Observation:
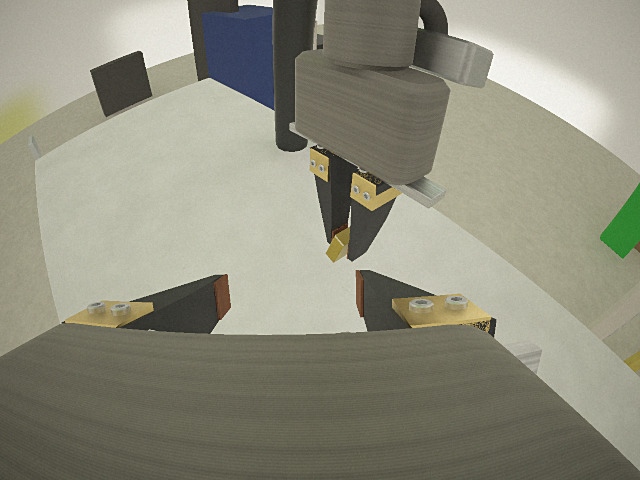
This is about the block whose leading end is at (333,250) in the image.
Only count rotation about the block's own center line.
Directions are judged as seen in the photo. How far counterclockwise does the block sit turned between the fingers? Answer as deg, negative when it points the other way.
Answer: -19
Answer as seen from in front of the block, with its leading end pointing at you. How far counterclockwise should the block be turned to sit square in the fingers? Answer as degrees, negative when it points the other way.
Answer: 19
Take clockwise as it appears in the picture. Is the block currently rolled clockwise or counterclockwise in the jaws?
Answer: Clockwise
